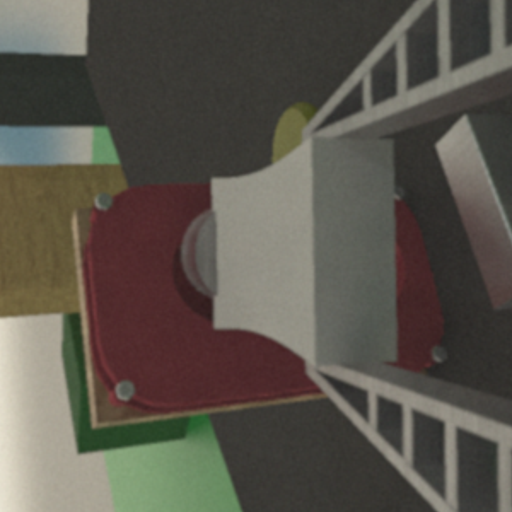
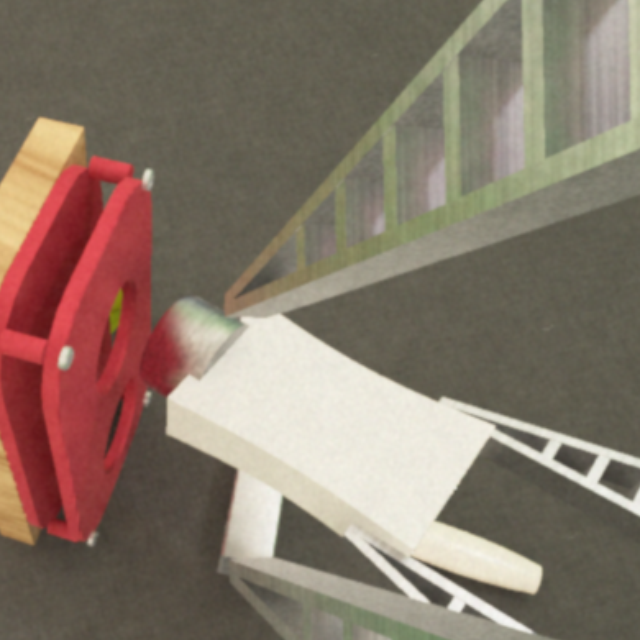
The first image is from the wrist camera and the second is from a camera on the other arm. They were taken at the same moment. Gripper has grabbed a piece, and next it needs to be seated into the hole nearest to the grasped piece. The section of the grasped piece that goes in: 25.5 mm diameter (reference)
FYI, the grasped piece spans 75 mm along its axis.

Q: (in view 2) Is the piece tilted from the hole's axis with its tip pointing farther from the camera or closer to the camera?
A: farther
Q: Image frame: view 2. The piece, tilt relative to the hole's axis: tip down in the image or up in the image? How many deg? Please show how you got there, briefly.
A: Tip at [169, 340]
50 mm back along its center line: [345, 443]
If it were straight, that would be at [369, 393]
The difference has a component of 52.9 px down in the image
At about 4.31 px/mm, that's 52.9 / 4.31 = 12.3 mm
Its back end leans asin(12.3 / 50) = 14° that way, so its tip points up in the image
Answer: 14° up
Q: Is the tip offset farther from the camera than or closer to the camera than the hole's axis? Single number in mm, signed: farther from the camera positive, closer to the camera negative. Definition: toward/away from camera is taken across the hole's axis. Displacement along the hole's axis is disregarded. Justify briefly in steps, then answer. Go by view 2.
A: View 2: tip at [169, 340], hole at [117, 338]
View 1: tip at [226, 253], hole at [225, 272]
Let g be the gap along the axis, d the offset away from view 2's camera, and s the offset downward in view 2
s ≈ -2.9 mm
In view 2 it looks 12.7 mm out along the axis: 0.98 g + 0.22 d = 12.7
In view 1 it looks 4.0 mm out along the axis: 0.43 g + 0.9 d - 0.09 s = 4.0
Solving: g = 13.5 mm, d = -2.3 mm
Answer: -2.3
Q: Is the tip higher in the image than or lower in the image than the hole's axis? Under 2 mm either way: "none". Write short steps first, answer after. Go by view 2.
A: Tip at [169, 340], hole at [117, 338]
Gap along the axis ≈ 13.5 mm
Pushed straight in, it lands at [118, 326]
Its miss has a component of 11.6 px up in the image
Scale that way ≈ 3.98 px/mm
Offset = 11.6 / 3.98 = 2.9 mm
Answer: higher
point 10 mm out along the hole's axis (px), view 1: [235, 260]
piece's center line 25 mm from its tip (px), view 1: [256, 252]
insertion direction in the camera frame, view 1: [-0.28, 0.33, 0.90]
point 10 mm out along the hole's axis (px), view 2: [154, 348]
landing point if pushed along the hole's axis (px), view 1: [213, 269]
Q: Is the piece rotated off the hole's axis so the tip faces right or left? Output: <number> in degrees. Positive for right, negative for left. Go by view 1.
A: 0
